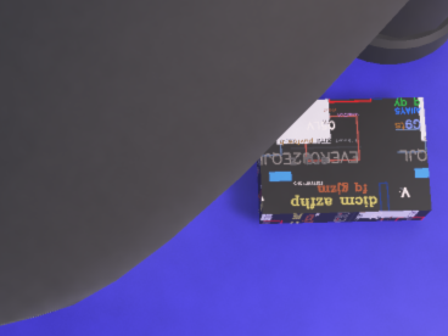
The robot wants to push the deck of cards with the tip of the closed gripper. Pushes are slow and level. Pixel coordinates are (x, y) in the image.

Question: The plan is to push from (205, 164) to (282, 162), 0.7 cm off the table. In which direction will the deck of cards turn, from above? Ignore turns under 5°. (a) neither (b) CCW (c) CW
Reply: a
